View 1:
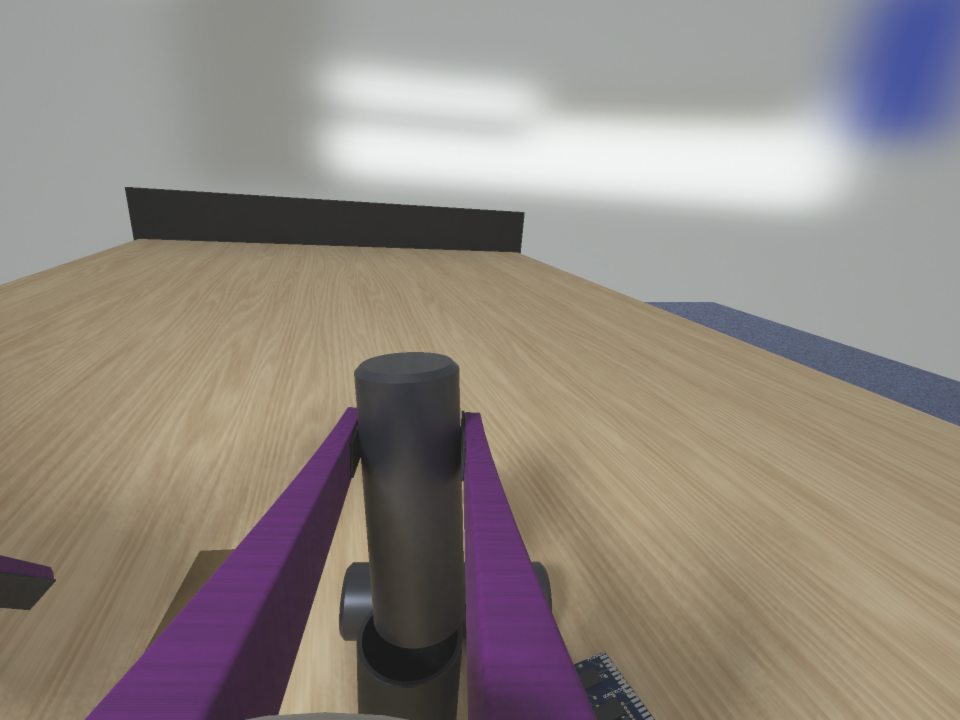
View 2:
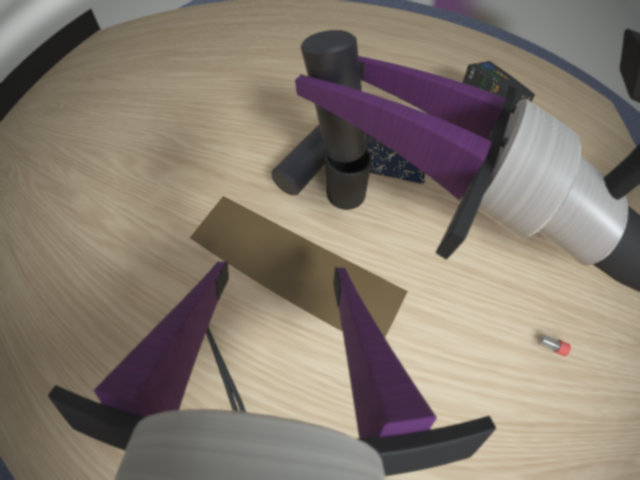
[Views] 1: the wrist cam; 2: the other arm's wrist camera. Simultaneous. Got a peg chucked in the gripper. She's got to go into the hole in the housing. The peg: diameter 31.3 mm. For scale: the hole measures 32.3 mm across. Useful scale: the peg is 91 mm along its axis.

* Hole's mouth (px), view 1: (410, 635)
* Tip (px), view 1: (420, 615)
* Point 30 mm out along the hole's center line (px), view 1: (412, 565)
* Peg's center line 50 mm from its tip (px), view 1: (413, 484)
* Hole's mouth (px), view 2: (348, 156)
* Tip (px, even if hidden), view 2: (346, 148)
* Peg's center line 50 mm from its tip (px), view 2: (337, 95)
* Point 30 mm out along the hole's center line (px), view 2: (350, 127)
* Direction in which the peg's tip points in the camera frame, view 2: [0.17, 0.45, 0.88]
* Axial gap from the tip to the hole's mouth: 4 mm
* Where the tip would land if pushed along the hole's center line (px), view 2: (345, 152)
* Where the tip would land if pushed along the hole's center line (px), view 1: (419, 624)
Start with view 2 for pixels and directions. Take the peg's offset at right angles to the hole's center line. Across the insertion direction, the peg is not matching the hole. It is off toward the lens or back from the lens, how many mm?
Back from the lens, 5 mm.
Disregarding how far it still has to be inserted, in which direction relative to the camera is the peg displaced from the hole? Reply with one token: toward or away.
away
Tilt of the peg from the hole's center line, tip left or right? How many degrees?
Right, 8°
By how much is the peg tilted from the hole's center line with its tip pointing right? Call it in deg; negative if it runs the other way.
8
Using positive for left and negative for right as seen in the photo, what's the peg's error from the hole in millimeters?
+2 mm
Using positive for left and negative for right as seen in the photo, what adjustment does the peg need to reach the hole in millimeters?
-2 mm
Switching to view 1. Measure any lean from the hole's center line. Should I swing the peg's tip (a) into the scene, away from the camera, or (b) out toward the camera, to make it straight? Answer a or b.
a
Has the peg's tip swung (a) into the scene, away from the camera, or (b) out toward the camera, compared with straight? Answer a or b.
b
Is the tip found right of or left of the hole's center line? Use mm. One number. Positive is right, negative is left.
3
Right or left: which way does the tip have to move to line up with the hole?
Left
